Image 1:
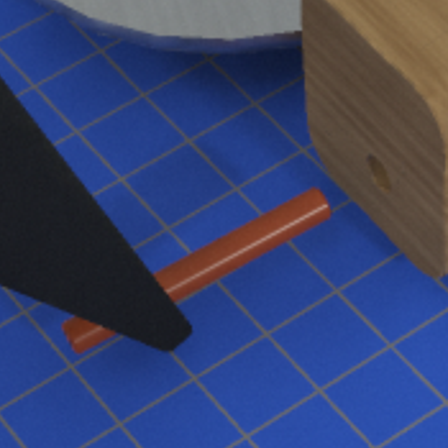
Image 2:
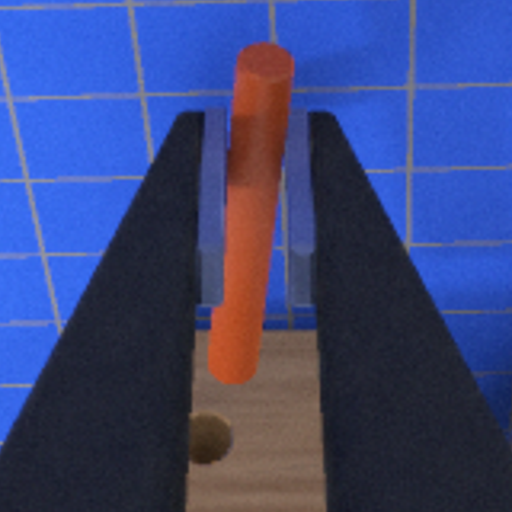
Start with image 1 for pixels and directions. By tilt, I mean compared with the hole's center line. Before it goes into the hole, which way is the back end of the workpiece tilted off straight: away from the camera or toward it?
The back end is tilted 8° away from the camera.
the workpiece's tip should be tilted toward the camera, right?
no
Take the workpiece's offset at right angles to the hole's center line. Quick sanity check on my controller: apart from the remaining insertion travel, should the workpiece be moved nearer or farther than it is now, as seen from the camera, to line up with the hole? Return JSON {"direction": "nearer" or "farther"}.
{"direction": "nearer"}
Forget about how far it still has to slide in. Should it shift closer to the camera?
Yes
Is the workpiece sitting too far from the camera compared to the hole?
Yes
